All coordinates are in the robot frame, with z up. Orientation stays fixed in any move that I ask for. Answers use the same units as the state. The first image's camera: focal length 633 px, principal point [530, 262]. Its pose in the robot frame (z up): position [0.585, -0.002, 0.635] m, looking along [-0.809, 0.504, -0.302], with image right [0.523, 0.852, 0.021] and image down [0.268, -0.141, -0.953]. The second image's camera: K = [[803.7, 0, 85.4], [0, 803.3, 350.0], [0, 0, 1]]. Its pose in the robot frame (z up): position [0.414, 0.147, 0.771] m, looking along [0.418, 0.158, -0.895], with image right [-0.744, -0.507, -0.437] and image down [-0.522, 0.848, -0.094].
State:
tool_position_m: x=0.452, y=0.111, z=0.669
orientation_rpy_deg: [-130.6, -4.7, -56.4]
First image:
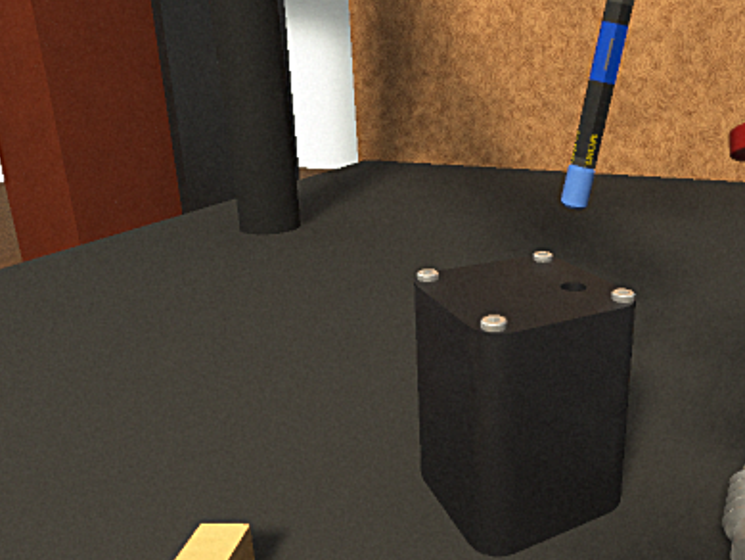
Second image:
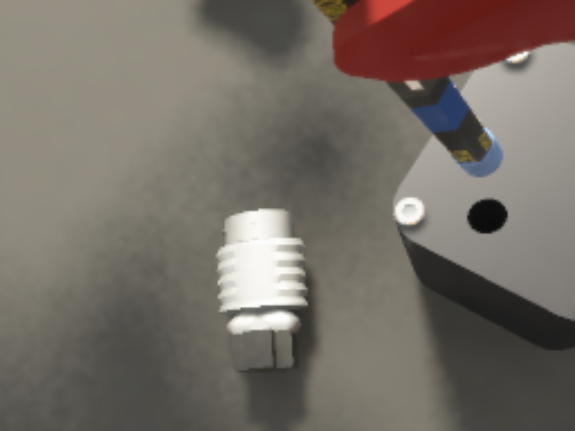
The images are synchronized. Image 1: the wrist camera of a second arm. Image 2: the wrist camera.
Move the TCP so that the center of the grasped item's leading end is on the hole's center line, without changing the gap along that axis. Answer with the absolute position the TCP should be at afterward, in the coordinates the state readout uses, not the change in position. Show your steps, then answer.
Now at x=0.452, y=0.111, z=0.669
Move by x=-0.004, y=0.004, z=0.000
x: 0.452 - 0.004 = 0.448
y: 0.111 + 0.004 = 0.115
z: 0.669 + 0.000 = 0.669
Answer: x=0.448, y=0.115, z=0.669
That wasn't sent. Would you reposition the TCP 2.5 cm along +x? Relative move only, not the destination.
x=0.025, y=0.000, z=0.000
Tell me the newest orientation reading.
[-130.6, -4.7, -56.4]
